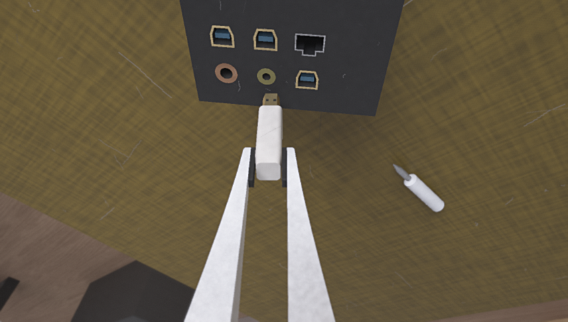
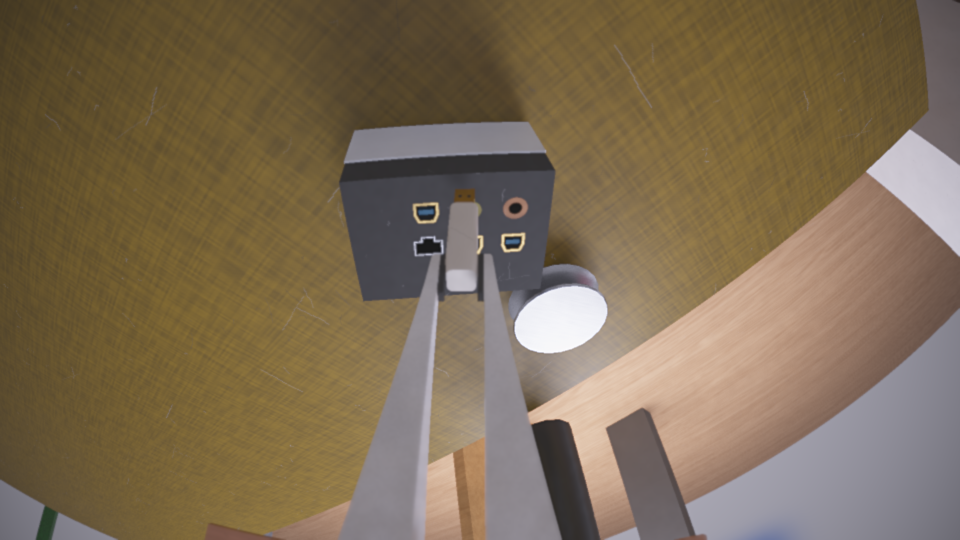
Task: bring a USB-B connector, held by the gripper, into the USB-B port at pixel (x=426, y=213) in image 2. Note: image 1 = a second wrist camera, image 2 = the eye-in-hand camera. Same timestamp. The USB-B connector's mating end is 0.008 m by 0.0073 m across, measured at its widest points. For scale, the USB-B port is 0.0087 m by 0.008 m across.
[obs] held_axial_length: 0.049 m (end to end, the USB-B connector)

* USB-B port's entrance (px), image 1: (307, 80)
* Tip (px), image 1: (271, 99)
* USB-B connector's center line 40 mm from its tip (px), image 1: (269, 155)
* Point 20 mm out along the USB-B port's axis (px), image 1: (303, 106)
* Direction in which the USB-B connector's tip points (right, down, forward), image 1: [0.00, -0.69, 0.73]
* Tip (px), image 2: (465, 195)
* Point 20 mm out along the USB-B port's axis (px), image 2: (427, 240)
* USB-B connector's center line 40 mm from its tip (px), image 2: (462, 262)
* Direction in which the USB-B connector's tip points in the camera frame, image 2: [0.00, -0.69, 0.73]
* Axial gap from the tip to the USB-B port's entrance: 4 mm
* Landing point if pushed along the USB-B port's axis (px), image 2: (464, 190)
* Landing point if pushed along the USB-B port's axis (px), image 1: (272, 94)

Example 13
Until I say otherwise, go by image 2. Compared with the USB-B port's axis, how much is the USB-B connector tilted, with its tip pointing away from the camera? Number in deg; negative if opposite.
-3

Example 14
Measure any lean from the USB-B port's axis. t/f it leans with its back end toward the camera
false

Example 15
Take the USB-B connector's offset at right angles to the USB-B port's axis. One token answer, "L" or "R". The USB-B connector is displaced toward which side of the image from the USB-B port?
R

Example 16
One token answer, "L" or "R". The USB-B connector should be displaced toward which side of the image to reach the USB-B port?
L

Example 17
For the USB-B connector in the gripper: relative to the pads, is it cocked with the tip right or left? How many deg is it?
0°

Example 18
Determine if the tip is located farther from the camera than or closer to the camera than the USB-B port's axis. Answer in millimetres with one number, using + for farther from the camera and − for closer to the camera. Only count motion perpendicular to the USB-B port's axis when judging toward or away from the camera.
-9

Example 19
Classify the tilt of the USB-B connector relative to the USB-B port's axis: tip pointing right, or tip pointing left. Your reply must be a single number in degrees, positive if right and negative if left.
7

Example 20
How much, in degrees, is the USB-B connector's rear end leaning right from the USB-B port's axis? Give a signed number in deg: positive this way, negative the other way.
-7

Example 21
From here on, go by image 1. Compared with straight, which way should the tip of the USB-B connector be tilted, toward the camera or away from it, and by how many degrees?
Toward the camera, 4°

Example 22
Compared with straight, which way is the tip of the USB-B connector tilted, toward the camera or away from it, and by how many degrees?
Away from the camera, 4°

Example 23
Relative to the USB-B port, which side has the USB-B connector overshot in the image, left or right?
Left

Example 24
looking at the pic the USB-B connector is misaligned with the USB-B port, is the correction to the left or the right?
to the right

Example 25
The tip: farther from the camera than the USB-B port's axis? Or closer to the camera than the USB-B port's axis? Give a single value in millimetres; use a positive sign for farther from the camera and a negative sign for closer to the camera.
12

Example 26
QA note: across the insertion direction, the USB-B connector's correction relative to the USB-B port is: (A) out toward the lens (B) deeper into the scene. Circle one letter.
A
